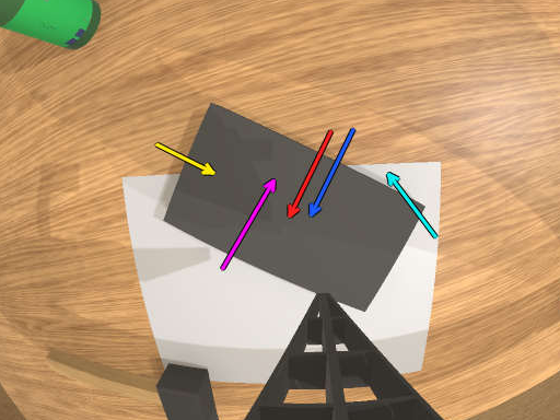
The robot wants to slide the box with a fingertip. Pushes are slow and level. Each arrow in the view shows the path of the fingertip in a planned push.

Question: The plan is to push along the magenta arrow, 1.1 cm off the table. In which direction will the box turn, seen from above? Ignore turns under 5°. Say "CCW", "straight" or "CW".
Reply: CW
